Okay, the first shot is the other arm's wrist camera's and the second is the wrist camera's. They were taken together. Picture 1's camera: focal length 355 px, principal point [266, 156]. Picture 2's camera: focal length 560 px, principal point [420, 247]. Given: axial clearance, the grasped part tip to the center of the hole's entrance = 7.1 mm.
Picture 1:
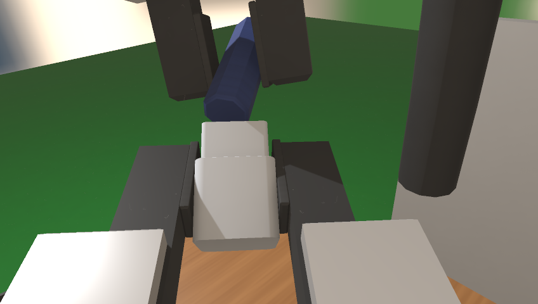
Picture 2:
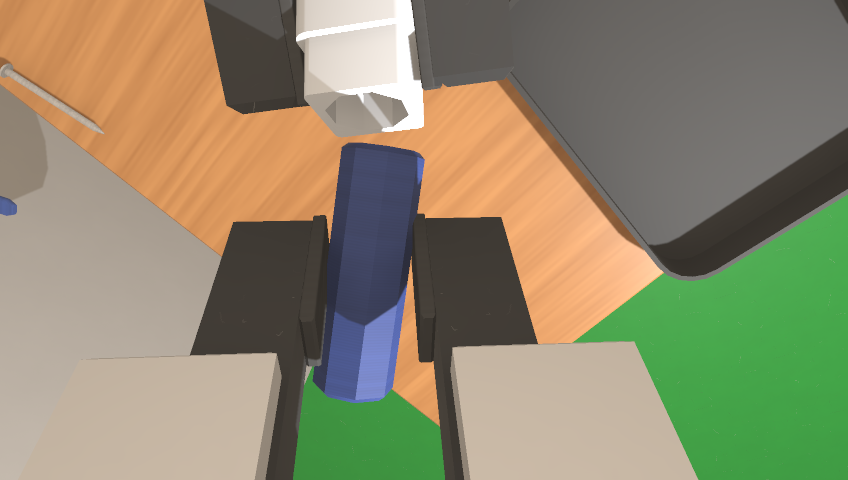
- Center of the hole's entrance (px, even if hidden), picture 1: [235, 135]
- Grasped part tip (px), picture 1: [225, 114]
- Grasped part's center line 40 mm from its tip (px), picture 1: [252, 39]
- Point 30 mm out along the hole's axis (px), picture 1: [234, 51]
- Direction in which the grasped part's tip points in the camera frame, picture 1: [-0.18, 0.76, -0.62]
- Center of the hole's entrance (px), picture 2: [367, 112]
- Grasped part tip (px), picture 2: [384, 147]
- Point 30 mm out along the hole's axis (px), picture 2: [370, 277]
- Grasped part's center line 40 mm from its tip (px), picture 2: [355, 366]
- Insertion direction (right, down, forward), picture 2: [-0.03, -0.97, 0.22]
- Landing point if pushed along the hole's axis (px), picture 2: [383, 110]
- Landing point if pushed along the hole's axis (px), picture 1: [225, 136]
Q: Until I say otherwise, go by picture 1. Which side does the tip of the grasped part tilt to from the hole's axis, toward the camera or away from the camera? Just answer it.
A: Toward
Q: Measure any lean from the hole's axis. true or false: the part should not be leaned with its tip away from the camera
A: false
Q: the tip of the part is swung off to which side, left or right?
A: left
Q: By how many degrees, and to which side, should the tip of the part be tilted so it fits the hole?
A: 14° to the right
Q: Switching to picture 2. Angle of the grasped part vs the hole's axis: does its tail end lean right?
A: No
